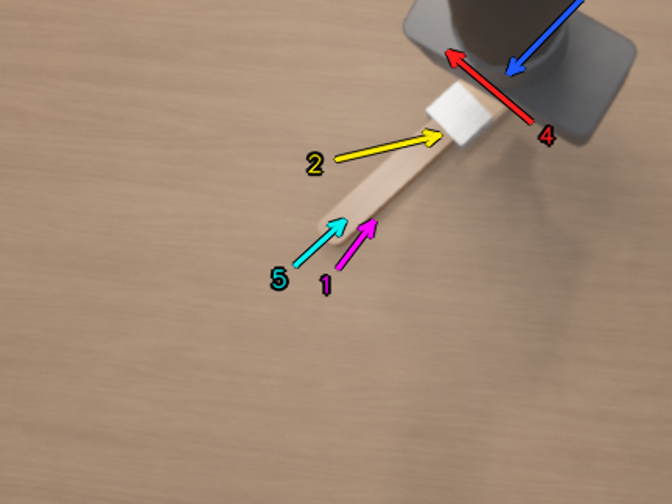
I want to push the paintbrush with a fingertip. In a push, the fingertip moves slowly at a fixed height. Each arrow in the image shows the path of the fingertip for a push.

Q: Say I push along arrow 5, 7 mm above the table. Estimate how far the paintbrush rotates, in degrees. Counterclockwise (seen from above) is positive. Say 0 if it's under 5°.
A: 0
